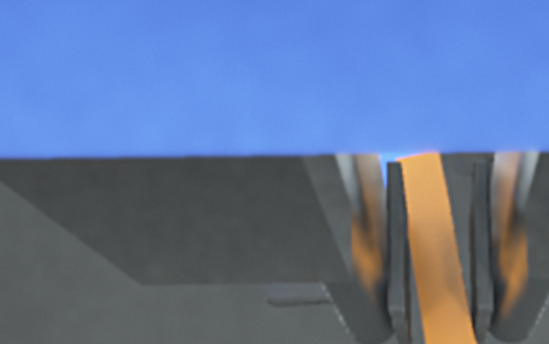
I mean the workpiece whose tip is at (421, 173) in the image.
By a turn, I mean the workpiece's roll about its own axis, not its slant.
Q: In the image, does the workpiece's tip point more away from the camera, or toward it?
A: away

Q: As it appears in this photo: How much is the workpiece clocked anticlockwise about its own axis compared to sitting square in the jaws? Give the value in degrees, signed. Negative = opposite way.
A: 7.4

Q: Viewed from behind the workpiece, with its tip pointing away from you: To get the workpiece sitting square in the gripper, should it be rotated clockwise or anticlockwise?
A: clockwise

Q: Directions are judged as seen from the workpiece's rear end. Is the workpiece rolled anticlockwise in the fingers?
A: yes
